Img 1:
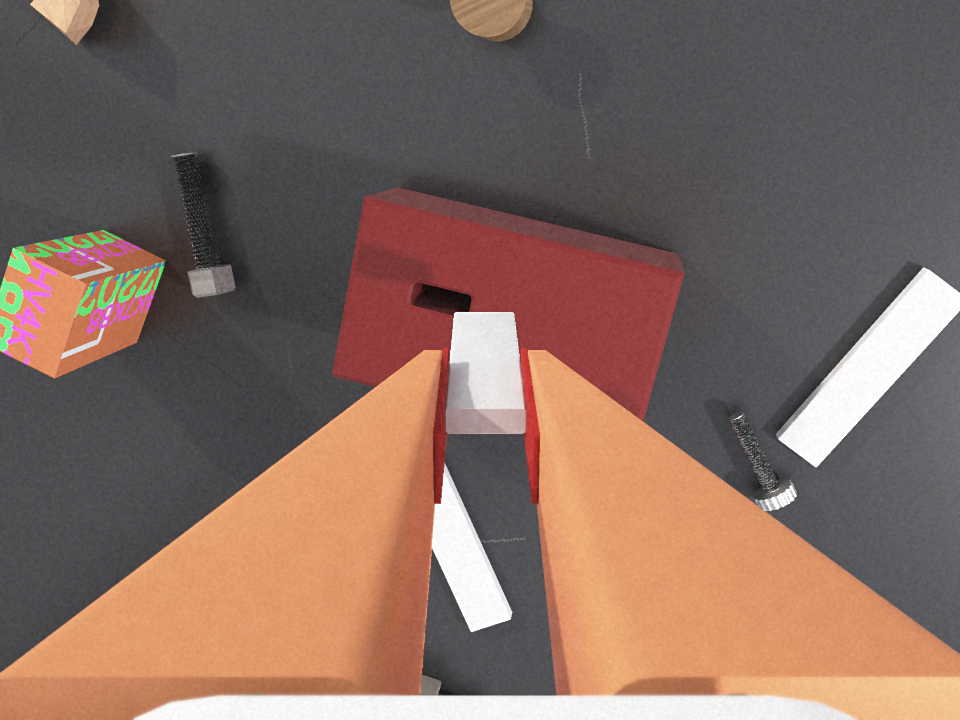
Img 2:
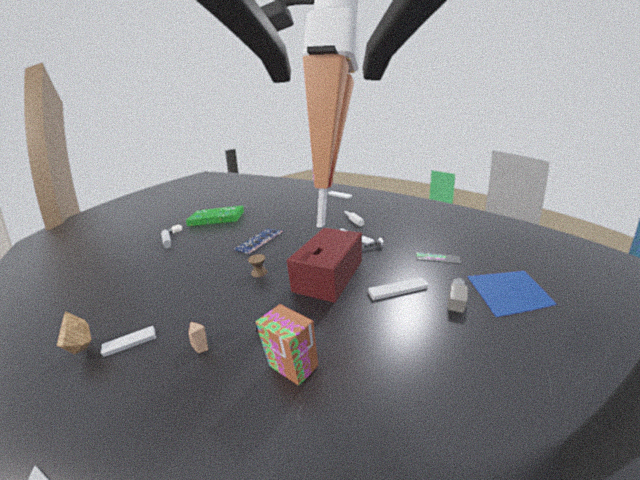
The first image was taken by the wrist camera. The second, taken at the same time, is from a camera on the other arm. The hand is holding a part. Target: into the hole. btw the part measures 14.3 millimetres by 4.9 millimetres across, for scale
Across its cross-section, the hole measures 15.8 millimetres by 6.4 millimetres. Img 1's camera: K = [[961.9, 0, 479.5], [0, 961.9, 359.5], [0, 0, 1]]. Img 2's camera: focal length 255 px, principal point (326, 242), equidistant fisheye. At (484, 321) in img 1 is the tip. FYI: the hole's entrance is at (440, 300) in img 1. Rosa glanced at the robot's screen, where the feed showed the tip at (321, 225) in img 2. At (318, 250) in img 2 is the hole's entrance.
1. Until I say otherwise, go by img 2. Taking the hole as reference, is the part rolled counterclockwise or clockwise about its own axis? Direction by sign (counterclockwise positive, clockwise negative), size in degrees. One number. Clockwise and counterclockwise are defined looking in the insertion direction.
12

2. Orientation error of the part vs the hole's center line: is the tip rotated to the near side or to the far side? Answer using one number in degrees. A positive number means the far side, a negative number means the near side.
-7

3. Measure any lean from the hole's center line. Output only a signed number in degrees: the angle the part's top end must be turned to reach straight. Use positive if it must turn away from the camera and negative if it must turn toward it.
-7

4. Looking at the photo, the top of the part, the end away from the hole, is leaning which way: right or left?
right

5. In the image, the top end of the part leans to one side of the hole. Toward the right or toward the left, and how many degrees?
Toward the right, 7°

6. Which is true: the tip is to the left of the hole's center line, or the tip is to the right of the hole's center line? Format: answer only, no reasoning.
right

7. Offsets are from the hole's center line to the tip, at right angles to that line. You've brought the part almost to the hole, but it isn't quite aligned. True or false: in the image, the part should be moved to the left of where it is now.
True

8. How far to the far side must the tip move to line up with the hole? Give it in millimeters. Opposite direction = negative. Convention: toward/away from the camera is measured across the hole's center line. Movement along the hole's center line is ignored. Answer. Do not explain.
-14

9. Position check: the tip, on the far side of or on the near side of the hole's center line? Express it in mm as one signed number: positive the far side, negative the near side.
14

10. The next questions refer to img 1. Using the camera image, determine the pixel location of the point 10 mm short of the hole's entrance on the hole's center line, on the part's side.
(432, 307)

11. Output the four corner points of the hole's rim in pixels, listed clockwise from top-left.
(413, 281), (472, 296), (466, 319), (408, 305)

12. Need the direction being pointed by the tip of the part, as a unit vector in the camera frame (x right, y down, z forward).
[0.00, -0.32, 0.95]

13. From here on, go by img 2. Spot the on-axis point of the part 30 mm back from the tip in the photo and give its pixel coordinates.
(322, 196)

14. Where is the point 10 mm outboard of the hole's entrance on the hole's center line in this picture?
(317, 241)

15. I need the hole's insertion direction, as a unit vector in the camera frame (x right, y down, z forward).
[0.05, 0.90, 0.43]

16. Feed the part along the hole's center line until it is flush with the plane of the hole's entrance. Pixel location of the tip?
(322, 244)

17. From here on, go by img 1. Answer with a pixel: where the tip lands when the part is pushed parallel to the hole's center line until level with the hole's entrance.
(496, 305)
